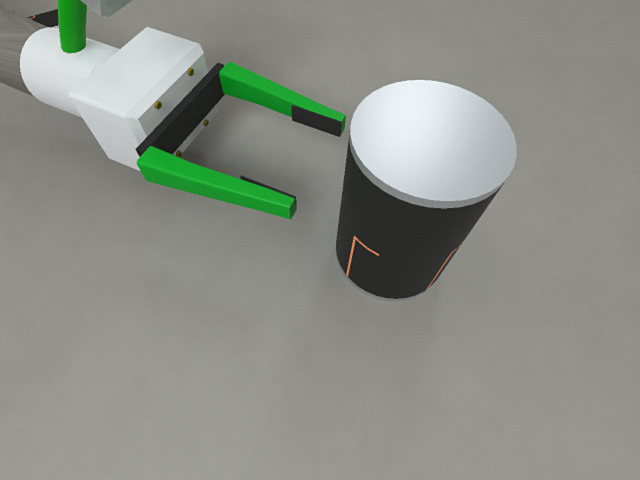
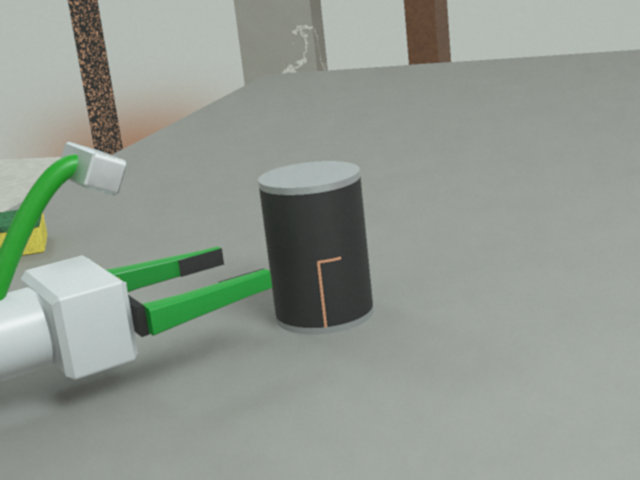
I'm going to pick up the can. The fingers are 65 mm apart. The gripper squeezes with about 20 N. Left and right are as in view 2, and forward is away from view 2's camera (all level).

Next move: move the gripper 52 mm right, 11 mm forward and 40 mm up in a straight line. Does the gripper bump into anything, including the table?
Yes
